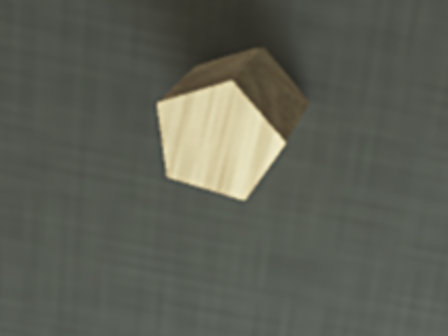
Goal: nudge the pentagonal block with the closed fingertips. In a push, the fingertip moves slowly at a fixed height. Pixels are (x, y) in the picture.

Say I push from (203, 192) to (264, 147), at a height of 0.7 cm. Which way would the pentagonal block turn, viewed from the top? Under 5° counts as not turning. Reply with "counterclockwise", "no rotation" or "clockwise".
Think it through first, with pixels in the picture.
In the picture, it goes mostly right.
The center of mass is at (234, 120). Projected to the push's height, it's at (244, 107).
The push's line passes below the center of mass.
Pushing right, below the center of mass, turns it counterclockwise.
Answer: counterclockwise
